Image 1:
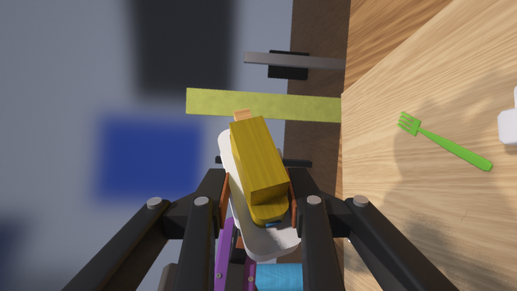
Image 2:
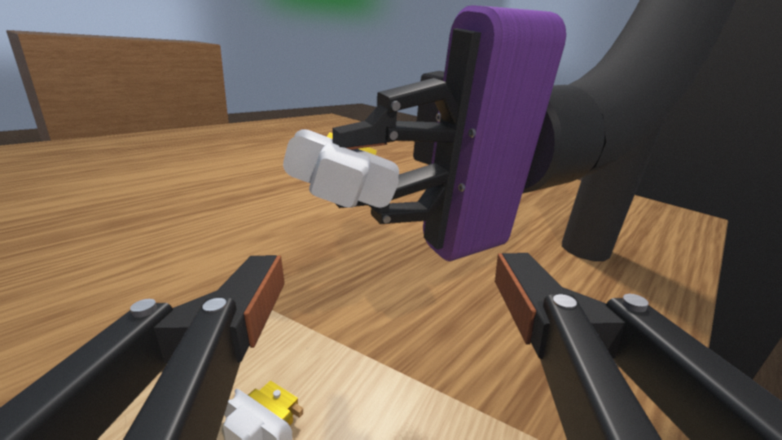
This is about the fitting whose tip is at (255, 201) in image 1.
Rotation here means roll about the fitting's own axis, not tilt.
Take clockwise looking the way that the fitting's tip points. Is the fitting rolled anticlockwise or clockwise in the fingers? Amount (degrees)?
17° anticlockwise
